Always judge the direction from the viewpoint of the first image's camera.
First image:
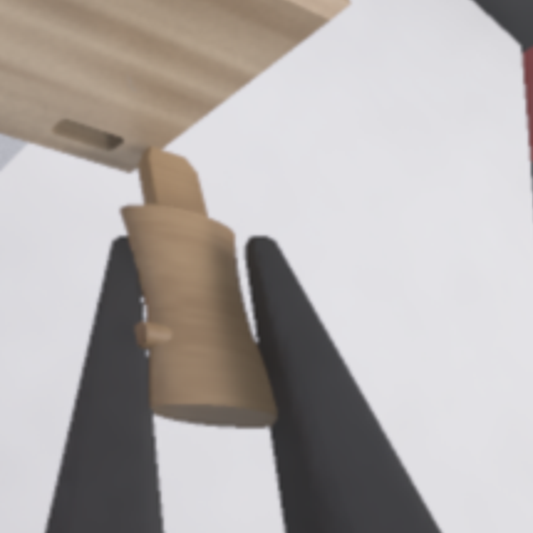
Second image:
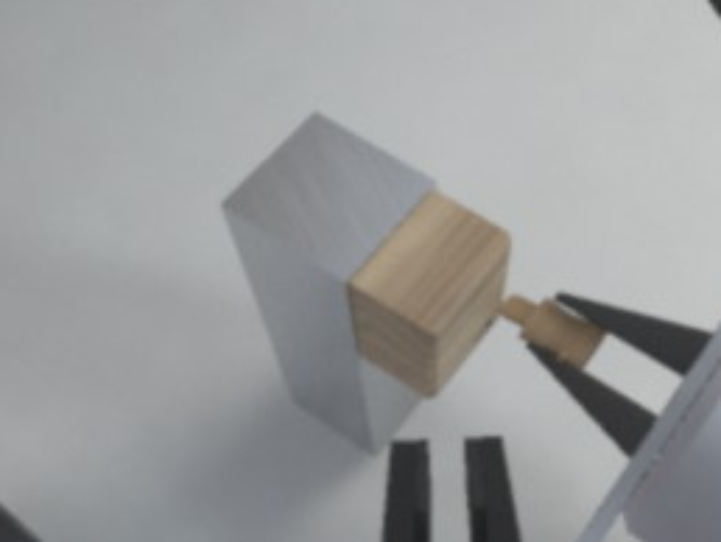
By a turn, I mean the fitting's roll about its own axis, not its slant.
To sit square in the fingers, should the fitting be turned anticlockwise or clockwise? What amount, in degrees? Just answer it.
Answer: anticlockwise, 30 degrees
